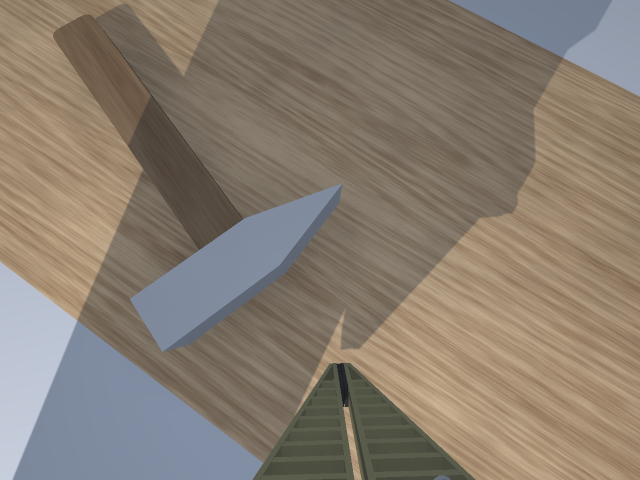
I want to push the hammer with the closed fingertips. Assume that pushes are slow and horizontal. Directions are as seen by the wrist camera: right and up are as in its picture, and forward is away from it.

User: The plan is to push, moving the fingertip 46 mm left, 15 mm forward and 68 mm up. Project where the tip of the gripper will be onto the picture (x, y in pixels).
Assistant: [256, 238]

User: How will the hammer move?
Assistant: It slides, and turns counterclockwise by about 20° (seen from above).
